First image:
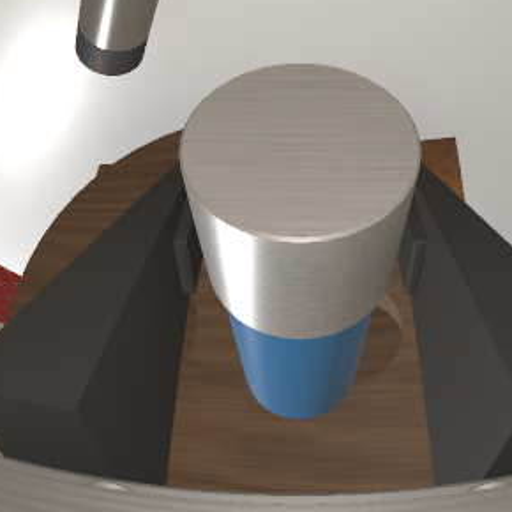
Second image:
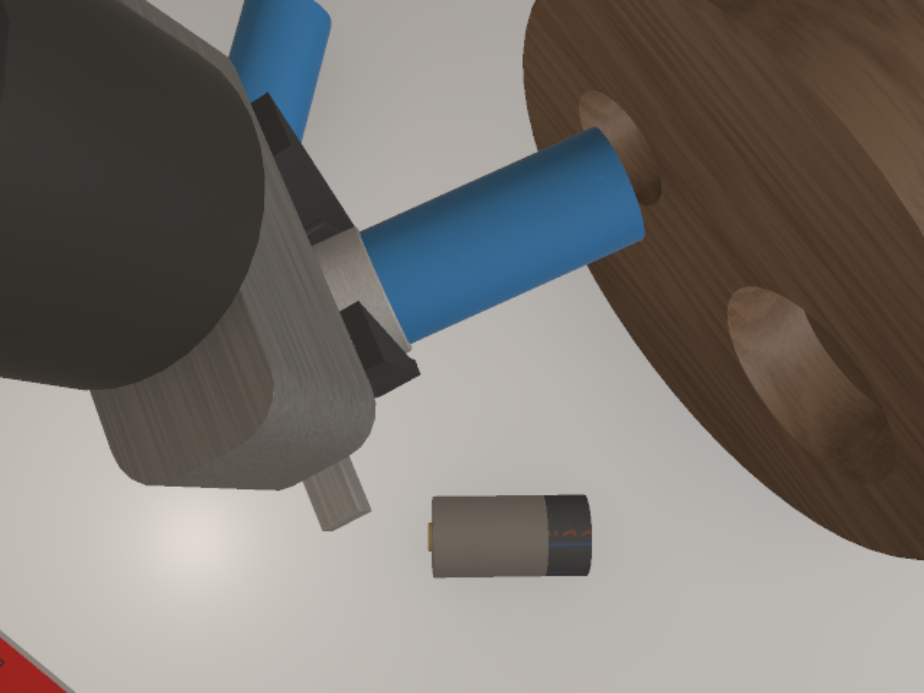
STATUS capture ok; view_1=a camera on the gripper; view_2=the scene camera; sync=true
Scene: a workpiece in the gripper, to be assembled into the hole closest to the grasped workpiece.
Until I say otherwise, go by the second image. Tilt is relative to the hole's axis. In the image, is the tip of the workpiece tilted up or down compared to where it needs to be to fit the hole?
down
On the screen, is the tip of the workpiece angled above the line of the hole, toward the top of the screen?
No
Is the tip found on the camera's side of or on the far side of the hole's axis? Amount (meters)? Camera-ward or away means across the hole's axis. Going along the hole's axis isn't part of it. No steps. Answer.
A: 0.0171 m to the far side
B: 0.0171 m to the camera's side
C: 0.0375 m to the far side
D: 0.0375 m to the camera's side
B
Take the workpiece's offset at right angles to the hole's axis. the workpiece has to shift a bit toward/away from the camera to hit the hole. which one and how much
away, 17.1 mm
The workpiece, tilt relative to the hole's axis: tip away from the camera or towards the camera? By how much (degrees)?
11° towards
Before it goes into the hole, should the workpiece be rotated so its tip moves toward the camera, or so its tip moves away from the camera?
It should be rotated so its tip moves away from the camera.
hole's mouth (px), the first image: (345, 331)
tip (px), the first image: (300, 368)
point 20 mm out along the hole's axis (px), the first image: (336, 314)
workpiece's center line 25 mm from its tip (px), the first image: (300, 337)
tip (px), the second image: (617, 183)
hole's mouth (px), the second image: (619, 149)
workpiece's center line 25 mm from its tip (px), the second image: (529, 222)
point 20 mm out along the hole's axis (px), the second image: (561, 186)
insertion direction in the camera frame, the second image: [0.82, -0.54, 0.19]
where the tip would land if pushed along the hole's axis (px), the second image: (655, 158)
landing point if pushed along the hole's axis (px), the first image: (308, 375)
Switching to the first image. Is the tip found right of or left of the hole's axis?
left
